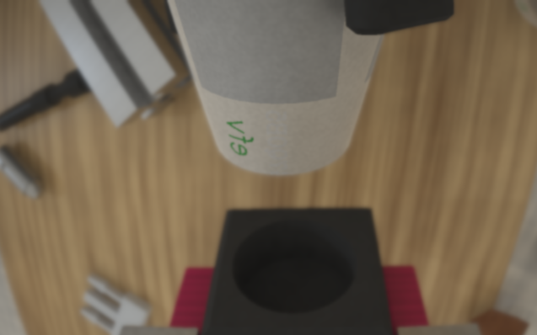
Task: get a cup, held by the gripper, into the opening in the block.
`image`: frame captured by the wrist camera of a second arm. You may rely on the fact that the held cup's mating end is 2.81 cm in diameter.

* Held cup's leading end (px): (283, 130)
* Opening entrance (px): (294, 261)
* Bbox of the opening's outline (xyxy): [232, 219, 357, 313]
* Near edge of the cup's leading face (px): (285, 175)
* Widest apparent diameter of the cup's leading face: 136 px
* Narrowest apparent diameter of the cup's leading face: 78 px
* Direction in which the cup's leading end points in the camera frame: [-0.03, 0.60, 0.80]
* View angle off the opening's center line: 42 degrees
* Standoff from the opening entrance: 3.16 cm
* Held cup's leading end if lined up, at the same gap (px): (288, 150)
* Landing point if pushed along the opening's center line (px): (289, 238)

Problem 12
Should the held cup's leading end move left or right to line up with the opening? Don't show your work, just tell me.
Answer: Right

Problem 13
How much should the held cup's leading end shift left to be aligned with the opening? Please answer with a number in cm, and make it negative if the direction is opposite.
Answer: -0.08

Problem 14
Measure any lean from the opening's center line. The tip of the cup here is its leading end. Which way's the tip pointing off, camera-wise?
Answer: Away from the camera.

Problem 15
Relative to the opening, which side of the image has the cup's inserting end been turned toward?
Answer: Left

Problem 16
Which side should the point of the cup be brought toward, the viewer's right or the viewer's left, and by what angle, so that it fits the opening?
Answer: The viewer's right, 2°

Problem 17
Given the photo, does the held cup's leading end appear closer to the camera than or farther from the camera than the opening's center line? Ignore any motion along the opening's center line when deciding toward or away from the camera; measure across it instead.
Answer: Farther
